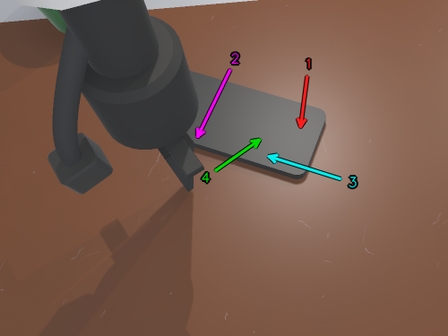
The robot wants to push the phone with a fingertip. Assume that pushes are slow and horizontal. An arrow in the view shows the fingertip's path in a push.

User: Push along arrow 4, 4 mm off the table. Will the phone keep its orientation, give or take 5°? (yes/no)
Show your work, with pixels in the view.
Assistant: The push goes from [216, 170] to [259, 140].
In the view, it goes mostly right.
The center of mass is at [239, 122].
The push's line passes below the center of mass.
Pushing right, below the center of mass, turns it counterclockwise.
Answer: no
